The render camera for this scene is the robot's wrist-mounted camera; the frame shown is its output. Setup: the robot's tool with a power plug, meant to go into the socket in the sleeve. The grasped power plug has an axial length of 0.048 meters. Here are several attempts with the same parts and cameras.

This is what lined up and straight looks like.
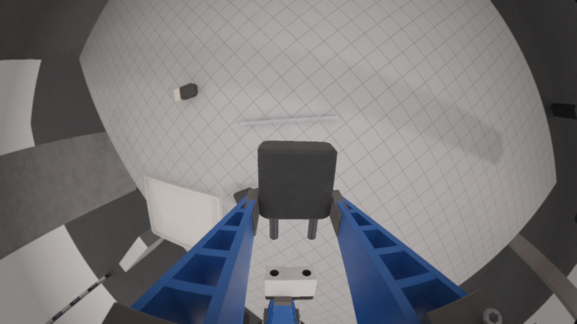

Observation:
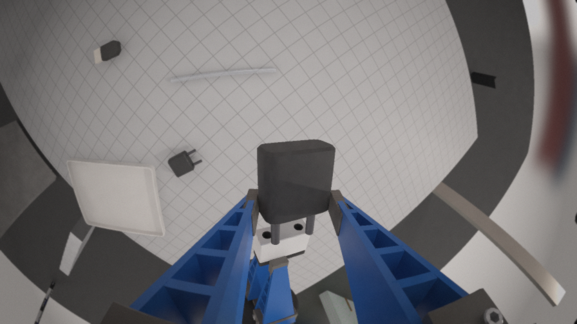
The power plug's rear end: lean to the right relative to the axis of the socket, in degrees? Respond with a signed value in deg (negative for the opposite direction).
-7
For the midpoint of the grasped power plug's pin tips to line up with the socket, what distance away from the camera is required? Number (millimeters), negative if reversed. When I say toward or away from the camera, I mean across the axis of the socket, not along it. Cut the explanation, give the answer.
8.3
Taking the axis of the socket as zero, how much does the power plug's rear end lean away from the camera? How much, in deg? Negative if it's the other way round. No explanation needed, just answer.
9
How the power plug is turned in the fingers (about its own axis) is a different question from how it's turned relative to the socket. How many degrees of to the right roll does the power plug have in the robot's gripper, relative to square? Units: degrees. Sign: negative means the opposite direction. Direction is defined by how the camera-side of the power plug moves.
24
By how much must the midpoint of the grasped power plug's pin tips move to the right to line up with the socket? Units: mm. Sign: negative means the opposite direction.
-5.6
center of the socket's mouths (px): (283, 231)

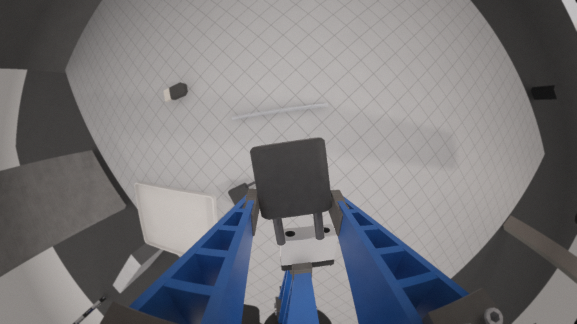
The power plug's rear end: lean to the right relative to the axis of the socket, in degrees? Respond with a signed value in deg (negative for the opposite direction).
-7
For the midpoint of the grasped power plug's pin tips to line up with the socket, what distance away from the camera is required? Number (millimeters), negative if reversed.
10.3
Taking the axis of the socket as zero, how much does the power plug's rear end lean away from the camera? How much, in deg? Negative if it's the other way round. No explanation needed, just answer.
8
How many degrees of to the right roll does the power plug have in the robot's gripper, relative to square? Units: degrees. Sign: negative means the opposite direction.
-1
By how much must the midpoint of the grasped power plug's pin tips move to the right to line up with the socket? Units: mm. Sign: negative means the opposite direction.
3.4
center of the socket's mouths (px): (307, 232)

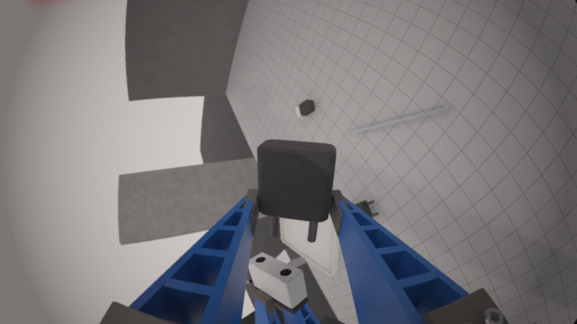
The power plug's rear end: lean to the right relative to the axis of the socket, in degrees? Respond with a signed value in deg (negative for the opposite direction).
10
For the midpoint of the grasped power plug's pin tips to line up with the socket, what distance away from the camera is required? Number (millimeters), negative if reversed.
-7.3
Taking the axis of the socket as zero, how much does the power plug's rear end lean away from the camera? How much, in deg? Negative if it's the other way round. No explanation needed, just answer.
-13
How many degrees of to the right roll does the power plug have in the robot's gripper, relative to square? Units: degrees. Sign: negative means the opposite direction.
-13
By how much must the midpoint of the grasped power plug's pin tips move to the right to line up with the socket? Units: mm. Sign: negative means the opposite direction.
-13.0
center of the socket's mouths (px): (272, 265)
